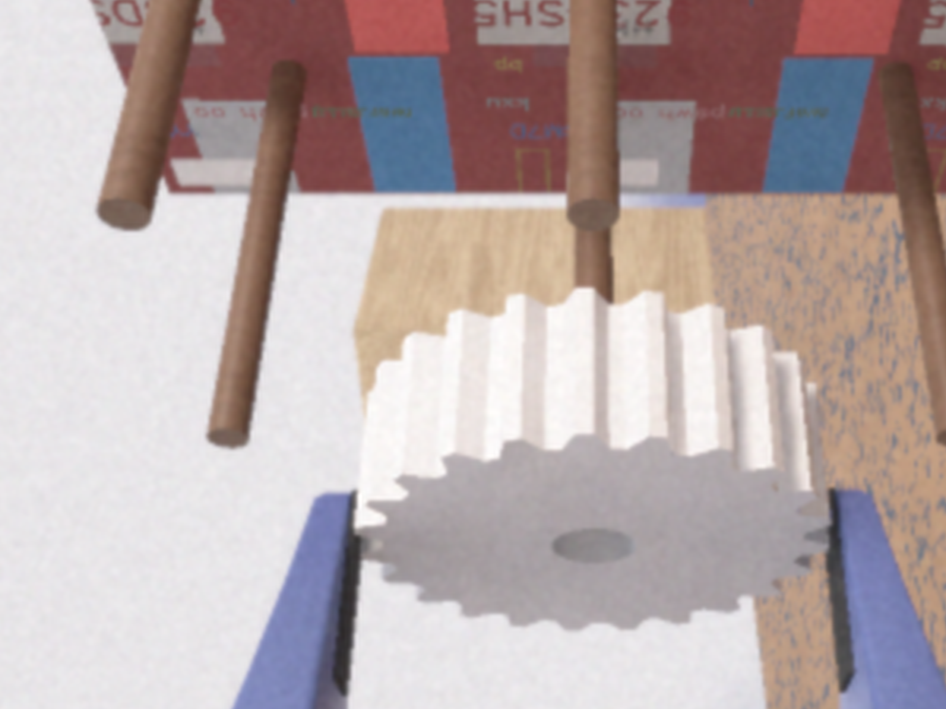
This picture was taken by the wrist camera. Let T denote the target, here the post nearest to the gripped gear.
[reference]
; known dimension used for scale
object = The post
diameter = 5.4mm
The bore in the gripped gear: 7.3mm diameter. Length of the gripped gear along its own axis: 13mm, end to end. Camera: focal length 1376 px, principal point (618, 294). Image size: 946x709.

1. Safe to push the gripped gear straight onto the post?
Yes. It's lined up and straight, so push it straight on.
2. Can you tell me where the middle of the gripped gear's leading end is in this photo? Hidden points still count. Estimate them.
(593, 414)
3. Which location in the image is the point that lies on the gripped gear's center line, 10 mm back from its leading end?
(593, 515)
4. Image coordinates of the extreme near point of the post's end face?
(593, 198)
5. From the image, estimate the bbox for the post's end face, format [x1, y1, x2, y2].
[566, 198, 619, 231]
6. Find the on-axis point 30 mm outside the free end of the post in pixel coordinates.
(593, 487)
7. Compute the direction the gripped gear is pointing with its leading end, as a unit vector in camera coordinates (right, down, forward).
[-0.01, -0.83, 0.56]
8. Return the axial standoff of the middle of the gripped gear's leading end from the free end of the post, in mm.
22.3
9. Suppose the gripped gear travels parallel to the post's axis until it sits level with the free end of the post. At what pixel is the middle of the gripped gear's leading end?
(593, 218)
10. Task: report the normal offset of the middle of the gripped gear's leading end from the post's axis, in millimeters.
0.6
